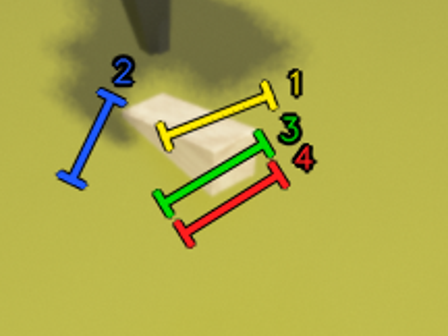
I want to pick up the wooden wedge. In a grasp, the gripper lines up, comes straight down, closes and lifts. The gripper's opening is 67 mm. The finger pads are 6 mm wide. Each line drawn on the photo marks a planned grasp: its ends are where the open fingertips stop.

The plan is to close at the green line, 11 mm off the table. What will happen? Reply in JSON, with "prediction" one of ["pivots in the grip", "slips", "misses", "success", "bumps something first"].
{"prediction": "success"}
